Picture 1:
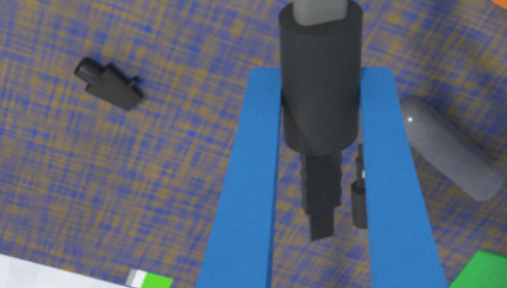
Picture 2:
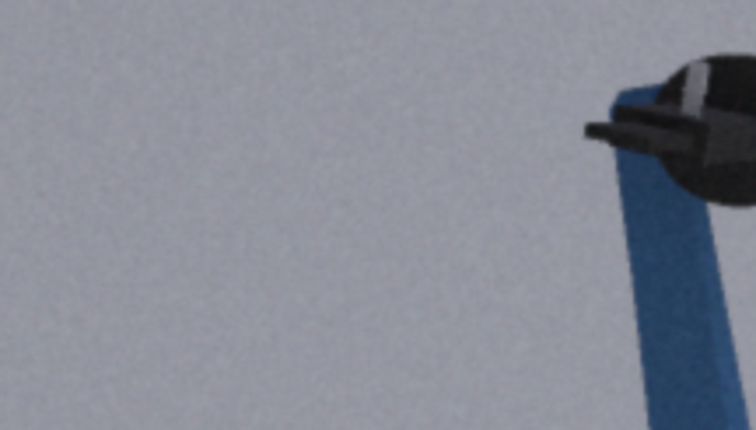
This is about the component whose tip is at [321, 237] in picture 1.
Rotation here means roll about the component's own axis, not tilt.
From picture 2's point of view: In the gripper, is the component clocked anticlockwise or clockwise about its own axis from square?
clockwise
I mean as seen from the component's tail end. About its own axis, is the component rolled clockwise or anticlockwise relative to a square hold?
anticlockwise
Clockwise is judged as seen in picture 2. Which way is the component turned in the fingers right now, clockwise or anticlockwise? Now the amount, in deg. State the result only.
clockwise, 20 degrees
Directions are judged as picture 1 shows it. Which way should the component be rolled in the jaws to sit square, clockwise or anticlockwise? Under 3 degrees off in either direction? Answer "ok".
clockwise
